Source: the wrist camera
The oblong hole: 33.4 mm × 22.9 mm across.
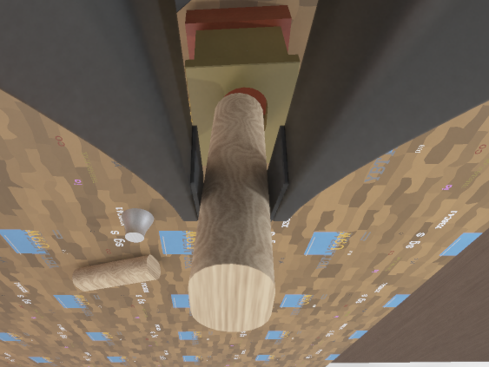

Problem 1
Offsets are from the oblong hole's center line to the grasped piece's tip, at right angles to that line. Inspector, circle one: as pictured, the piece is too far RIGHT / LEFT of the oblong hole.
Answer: Left
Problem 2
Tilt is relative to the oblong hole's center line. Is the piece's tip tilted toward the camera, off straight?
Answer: No.
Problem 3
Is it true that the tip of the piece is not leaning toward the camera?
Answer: Yes
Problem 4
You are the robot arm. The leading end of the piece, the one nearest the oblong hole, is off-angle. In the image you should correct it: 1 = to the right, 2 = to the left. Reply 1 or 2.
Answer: 2
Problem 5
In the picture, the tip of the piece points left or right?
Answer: right
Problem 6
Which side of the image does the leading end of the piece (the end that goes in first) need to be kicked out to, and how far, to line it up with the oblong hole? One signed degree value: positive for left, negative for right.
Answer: 3°
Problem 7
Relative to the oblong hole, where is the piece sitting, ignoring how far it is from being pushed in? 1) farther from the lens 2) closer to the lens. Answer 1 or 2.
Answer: 2
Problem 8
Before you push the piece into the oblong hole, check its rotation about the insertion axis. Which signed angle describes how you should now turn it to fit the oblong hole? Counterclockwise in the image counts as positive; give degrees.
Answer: +2°
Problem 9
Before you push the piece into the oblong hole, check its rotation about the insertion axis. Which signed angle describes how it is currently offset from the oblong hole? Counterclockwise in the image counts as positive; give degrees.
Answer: -2°
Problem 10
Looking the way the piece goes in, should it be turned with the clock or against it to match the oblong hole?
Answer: Against it
